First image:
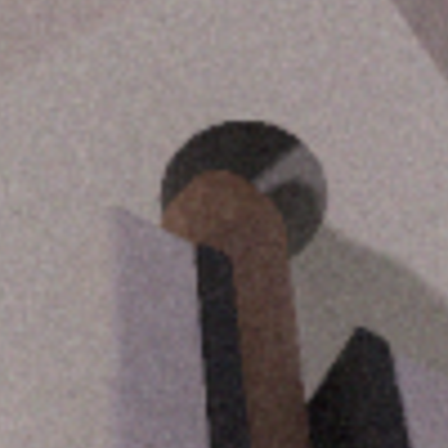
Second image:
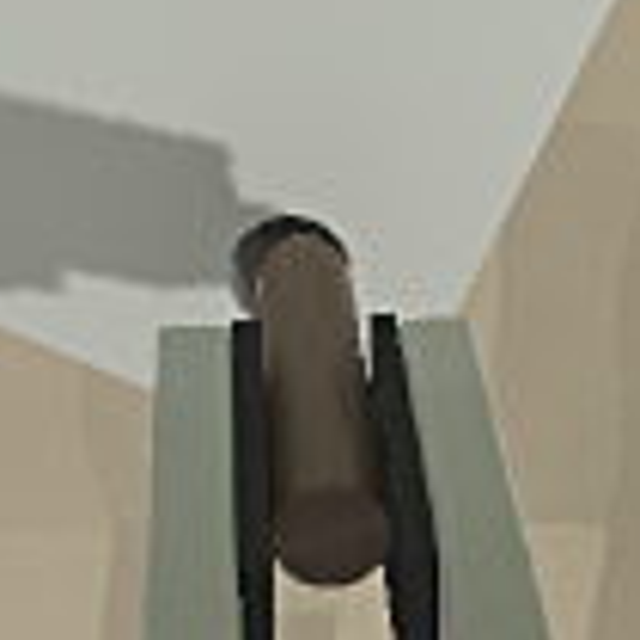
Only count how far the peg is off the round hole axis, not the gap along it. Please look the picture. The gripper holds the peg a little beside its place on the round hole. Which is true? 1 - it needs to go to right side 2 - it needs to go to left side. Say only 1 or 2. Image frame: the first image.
1
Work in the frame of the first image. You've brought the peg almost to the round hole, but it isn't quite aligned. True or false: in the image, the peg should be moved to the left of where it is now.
False
